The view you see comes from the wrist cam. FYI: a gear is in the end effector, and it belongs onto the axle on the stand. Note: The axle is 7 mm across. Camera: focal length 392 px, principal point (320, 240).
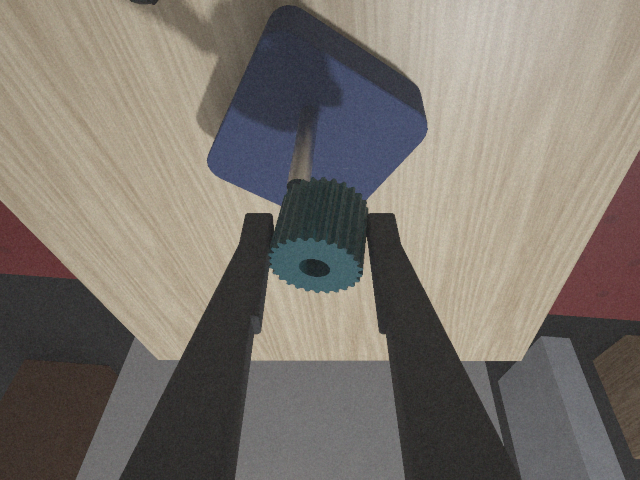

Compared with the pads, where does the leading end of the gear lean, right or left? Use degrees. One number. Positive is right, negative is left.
8
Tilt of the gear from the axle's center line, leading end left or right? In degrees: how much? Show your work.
Leading end at (325, 209)
20 mm back along its center line: (315, 260)
If it were straight, that would be at (321, 258)
The difference has a component of 5.3 px left
At about 3.54 px/mm, that's 5.3 / 3.54 = 1.5 mm
Its back end leans asin(1.5 / 20) = 4° that way, so its leading end points right
So: 4° right
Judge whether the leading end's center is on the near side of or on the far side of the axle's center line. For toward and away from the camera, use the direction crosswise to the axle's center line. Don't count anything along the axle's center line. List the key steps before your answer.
Leading end at (325, 209), axle at (298, 187)
Gap along the axis ≈ 1.6 mm
Pushed straight on, it lands at (325, 205)
Its miss has a component of 14.5 px to the far side
Scale that way ≈ 2.39 px/mm
Offset = 14.5 / 2.39 = 6.1 mm
So: far side
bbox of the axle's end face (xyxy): [286, 178, 309, 196]
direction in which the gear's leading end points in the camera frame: [0.15, -0.78, 0.61]
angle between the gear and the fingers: 12°
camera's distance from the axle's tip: 12.1 cm
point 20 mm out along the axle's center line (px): (290, 236)
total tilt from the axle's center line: 6°
